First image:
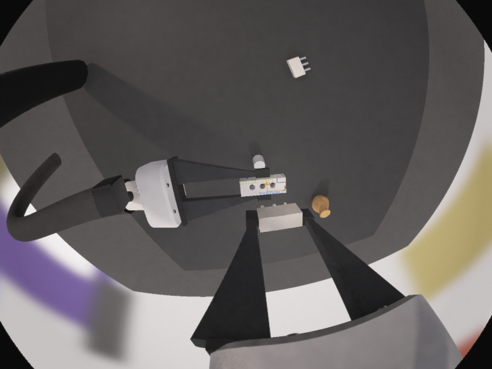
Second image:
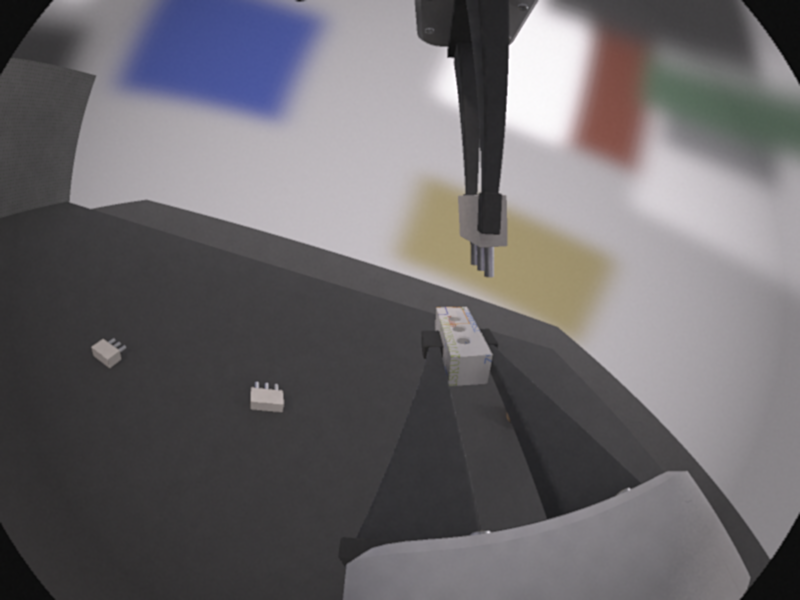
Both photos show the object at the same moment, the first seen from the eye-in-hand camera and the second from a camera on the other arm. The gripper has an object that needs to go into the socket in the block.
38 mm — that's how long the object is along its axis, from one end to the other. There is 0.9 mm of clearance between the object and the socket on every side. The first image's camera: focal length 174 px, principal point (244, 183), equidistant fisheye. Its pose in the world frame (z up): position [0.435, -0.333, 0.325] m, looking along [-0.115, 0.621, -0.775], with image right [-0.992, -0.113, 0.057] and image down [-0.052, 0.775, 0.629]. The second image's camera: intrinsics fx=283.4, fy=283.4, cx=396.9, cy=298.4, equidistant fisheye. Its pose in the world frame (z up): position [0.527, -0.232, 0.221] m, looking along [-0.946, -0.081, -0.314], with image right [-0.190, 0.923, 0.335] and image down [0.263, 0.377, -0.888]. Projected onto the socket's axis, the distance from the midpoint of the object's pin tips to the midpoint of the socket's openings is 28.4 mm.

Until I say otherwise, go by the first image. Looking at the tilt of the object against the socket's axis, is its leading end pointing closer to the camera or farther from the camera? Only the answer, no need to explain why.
Farther
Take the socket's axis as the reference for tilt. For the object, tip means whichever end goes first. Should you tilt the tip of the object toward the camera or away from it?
toward
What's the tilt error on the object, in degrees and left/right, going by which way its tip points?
2° left
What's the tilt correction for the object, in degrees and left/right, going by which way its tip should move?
2° right
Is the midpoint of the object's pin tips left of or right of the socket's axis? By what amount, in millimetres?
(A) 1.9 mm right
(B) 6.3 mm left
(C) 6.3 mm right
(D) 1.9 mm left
C
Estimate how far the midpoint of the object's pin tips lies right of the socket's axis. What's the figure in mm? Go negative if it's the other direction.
6.3
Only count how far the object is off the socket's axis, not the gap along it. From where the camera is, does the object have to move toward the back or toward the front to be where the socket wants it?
front
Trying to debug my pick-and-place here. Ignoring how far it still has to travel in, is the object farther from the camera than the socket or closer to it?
Farther
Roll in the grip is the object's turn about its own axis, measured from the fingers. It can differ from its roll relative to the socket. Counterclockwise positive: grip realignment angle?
-7°
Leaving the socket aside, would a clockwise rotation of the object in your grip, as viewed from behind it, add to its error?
No
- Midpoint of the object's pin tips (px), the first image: (274, 205)
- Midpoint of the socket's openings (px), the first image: (262, 186)
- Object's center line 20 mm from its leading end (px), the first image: (277, 214)
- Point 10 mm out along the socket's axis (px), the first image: (263, 189)
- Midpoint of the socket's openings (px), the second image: (458, 328)
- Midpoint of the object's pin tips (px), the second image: (481, 269)
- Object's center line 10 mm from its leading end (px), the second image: (481, 250)
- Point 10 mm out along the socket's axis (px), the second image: (460, 310)
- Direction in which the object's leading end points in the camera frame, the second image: [0.09, 0.93, 0.34]
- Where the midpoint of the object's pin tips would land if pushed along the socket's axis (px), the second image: (476, 320)
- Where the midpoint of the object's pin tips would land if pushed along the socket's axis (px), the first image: (270, 195)
